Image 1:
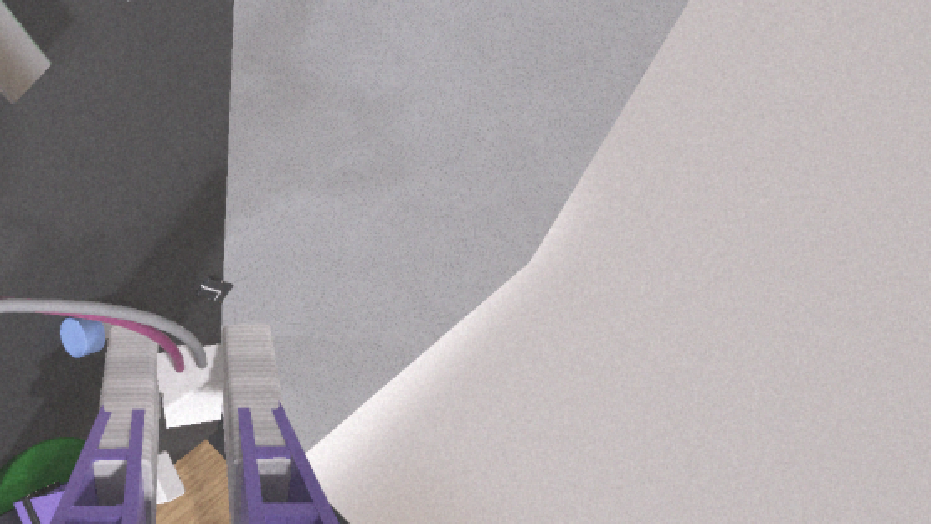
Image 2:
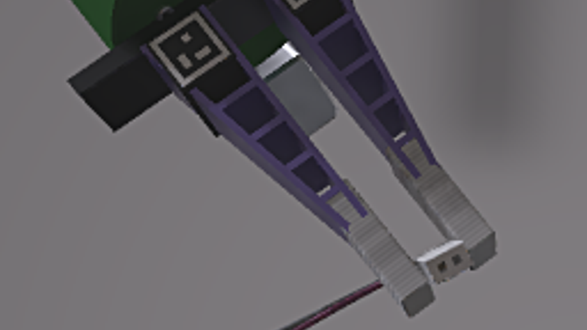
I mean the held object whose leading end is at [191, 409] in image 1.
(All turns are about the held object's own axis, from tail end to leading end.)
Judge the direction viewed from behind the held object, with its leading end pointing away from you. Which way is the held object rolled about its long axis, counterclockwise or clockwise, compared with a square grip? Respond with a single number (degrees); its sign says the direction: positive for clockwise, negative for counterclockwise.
-9
